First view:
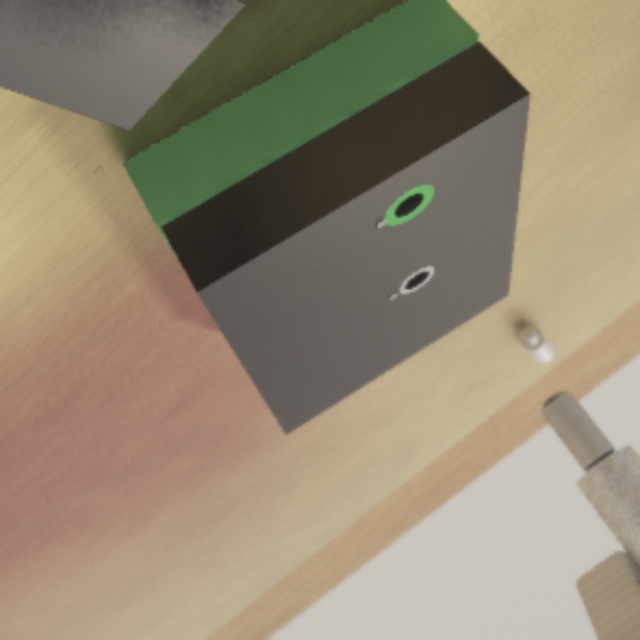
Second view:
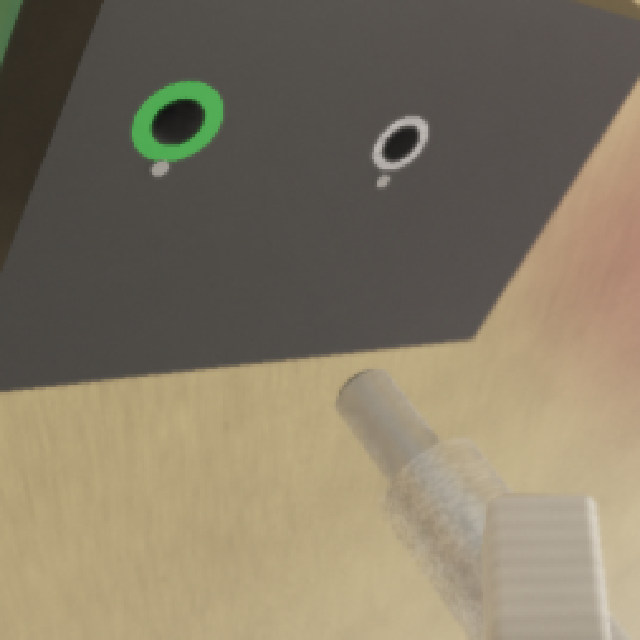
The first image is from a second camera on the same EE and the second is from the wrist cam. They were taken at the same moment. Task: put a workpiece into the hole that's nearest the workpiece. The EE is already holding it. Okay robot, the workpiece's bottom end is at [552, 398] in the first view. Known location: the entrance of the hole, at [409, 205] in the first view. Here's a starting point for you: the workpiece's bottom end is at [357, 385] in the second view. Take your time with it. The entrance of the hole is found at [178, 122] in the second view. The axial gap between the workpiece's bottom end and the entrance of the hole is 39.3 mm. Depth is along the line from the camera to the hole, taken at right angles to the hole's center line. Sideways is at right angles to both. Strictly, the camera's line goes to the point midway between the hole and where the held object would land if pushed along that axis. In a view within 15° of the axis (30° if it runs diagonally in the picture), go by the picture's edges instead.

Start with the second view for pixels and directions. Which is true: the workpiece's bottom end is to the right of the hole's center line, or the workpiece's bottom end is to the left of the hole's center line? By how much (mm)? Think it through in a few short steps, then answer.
Tip at [357, 385], hole at [178, 122]
Gap along the axis ≈ 39.3 mm
Pushed straight in, it lands at [162, 128]
Its miss has a component of 16.2 px left
Scale that way ≈ 9.52 px/mm
Offset = 16.2 / 9.52 = 1.7 mm
Answer: 1.7 mm left
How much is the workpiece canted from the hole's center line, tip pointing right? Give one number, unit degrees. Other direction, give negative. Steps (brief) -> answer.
Tip at [357, 385]
10 mm back along its center line: [420, 469]
If it were straight, that would be at [420, 469]
The difference has a component of 0.0 px left
At about 12.2 px/mm, that's 0.0 / 12.2 = 0.0 mm
Its back end leans asin(0.0 / 10) = 0° that way
Answer: 0
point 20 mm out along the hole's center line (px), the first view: [478, 295]
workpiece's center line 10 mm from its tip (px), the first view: [598, 458]
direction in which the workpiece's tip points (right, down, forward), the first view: [-0.47, -0.68, 0.56]
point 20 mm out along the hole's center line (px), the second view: [269, 239]
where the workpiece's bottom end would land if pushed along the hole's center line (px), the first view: [404, 204]
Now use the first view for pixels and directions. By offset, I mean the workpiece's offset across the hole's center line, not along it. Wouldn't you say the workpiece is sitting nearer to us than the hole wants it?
Yes
